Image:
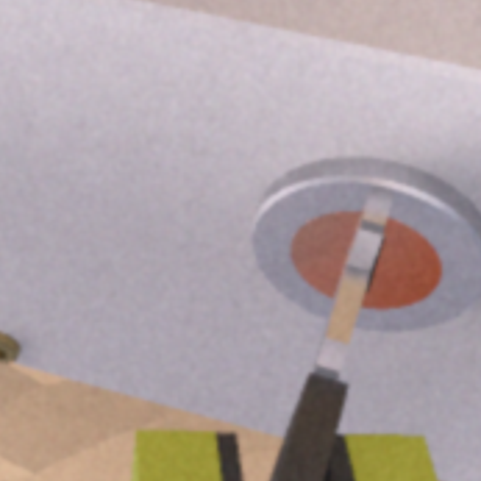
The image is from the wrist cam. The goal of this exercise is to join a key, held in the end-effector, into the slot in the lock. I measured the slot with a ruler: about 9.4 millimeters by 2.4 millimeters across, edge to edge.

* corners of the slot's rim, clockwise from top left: [360, 229], [385, 235], [368, 292], [344, 287]
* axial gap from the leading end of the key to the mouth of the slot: 2 mm
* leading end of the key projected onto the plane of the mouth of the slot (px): [383, 184]
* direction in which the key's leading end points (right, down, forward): [0.34, -0.85, 0.39]
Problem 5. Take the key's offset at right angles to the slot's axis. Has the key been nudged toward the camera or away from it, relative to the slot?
Toward it
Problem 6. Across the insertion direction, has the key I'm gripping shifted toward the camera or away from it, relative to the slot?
It has shifted toward the camera.
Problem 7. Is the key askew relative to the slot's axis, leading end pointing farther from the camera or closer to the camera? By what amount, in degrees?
farther, 0.1 degrees
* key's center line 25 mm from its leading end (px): [308, 430]
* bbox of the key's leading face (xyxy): [364, 184, 394, 210]
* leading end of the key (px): [379, 197]
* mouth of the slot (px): [364, 262]
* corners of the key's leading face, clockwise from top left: [371, 184], [394, 191], [386, 210], [364, 204]
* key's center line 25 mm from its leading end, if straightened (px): [308, 430]
